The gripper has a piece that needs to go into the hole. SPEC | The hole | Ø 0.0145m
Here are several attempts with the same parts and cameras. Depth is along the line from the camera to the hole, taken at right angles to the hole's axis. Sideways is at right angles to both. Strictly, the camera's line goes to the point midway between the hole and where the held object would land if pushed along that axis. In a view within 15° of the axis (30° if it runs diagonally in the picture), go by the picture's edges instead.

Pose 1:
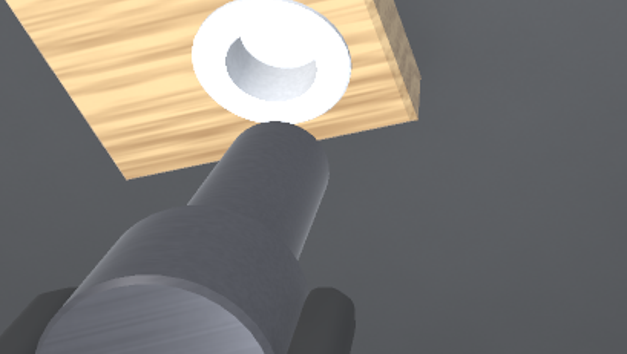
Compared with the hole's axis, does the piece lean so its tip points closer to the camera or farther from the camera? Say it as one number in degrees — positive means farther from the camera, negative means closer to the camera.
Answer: 18

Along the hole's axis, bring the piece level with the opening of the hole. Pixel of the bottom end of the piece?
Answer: (303, 74)

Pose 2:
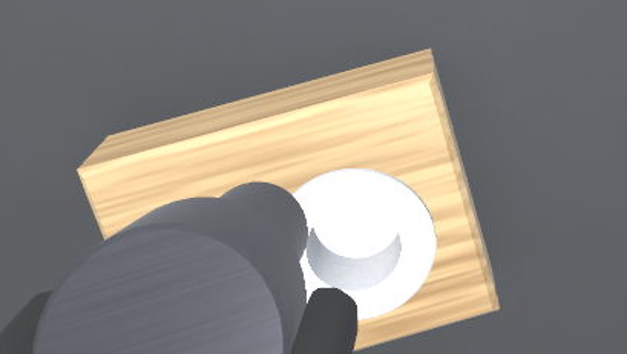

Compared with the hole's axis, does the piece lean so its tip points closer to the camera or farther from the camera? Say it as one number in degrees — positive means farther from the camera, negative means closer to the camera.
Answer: 17

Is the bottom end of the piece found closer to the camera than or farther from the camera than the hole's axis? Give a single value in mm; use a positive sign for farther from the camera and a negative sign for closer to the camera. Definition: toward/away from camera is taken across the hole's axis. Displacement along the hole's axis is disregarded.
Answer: -5

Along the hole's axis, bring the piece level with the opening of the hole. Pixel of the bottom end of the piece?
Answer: (267, 200)

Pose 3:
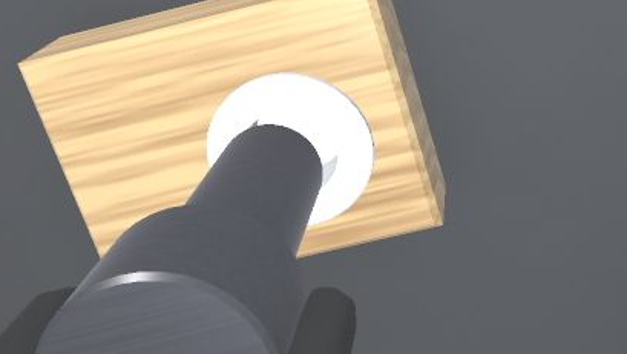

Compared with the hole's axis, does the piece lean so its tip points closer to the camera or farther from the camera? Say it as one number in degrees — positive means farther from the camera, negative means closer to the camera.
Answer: 4

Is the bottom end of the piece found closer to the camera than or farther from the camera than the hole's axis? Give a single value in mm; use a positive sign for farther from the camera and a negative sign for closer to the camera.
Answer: -2

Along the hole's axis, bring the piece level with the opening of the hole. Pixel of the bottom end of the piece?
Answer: (288, 139)

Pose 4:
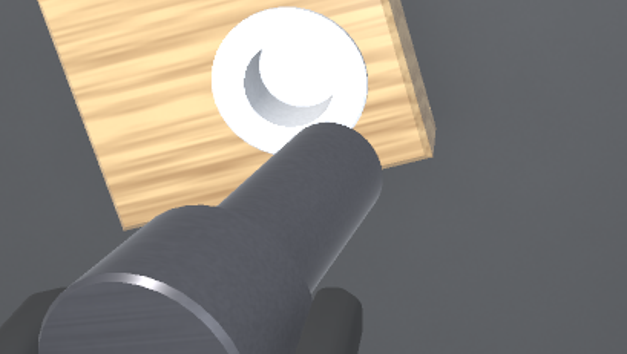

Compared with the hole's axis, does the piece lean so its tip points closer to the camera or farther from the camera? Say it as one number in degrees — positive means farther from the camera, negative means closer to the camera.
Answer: -7

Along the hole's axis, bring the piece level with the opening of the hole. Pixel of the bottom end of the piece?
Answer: (355, 114)

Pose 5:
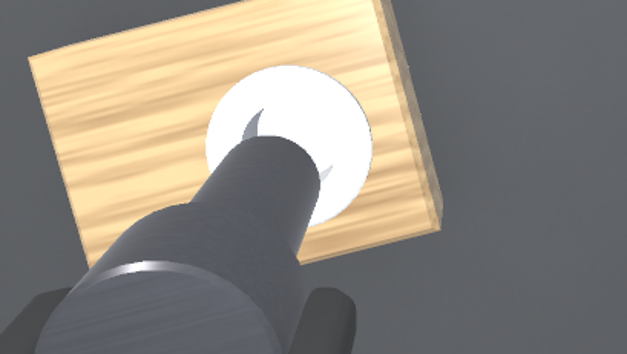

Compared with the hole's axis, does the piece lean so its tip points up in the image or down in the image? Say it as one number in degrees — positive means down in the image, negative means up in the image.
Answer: -3

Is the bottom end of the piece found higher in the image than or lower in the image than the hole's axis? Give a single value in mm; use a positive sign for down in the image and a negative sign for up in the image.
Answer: 2

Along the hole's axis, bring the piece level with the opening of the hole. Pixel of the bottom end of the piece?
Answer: (287, 160)

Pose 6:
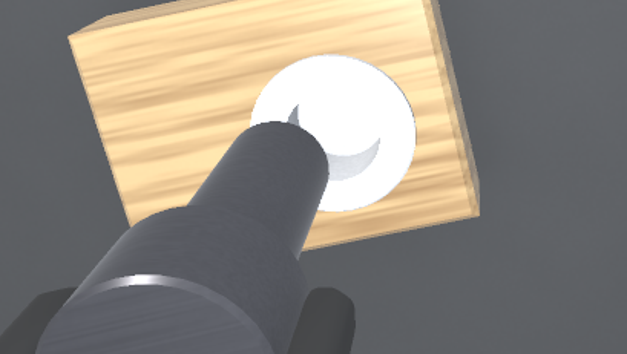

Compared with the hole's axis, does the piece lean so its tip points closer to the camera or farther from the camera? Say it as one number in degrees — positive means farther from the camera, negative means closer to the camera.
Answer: 0

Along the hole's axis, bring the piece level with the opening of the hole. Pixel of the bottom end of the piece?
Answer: (295, 136)

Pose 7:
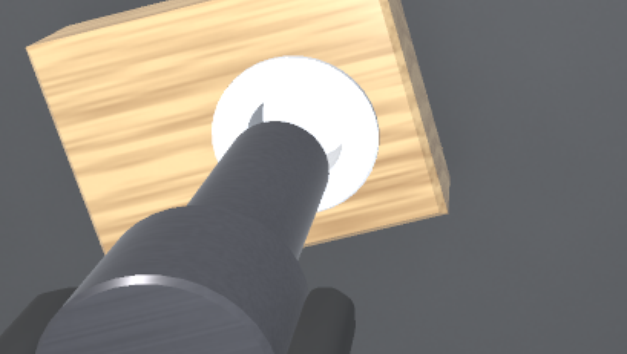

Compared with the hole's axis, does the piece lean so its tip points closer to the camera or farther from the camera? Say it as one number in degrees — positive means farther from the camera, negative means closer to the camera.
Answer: 0

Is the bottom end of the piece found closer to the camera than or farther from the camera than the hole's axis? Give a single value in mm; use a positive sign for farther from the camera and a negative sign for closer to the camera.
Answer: 0

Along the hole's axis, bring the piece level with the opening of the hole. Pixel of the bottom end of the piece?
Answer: (294, 138)

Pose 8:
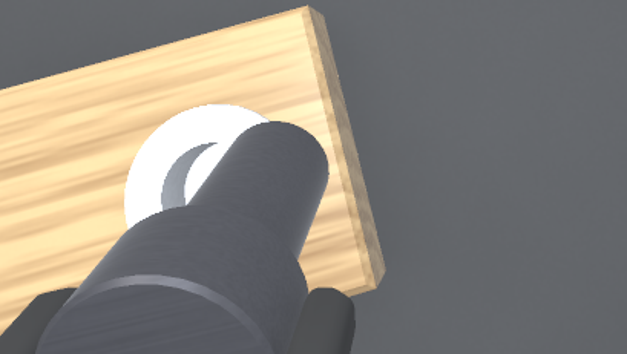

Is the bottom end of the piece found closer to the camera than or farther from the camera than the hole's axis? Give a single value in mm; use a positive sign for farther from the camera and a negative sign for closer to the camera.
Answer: -11

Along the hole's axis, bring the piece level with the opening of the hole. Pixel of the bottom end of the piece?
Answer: (285, 167)
